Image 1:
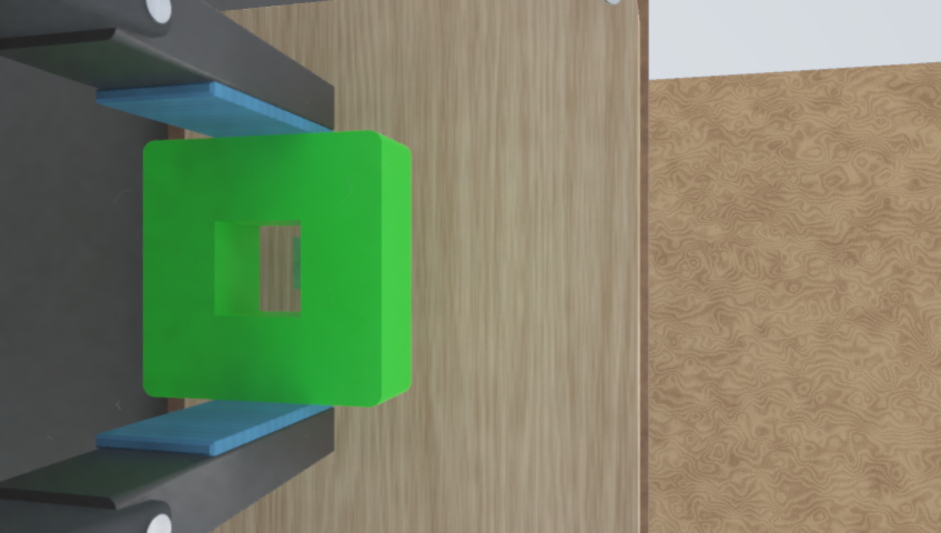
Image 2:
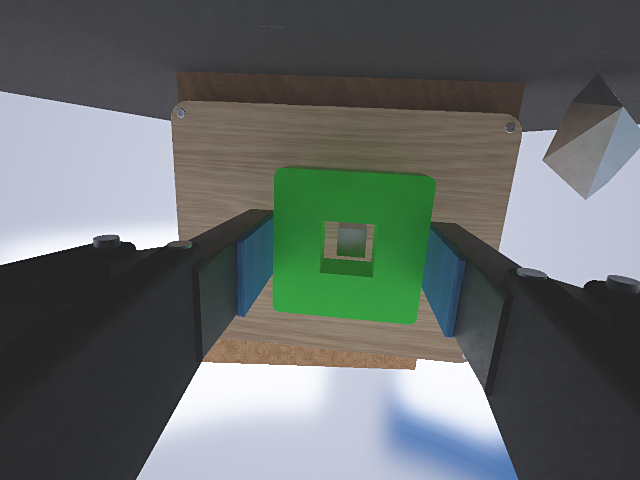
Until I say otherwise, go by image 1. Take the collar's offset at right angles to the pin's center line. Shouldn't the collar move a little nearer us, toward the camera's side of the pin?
Yes
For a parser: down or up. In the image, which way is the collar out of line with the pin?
down
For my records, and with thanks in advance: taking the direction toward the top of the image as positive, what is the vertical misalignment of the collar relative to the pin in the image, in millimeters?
-1 mm
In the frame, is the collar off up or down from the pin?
down
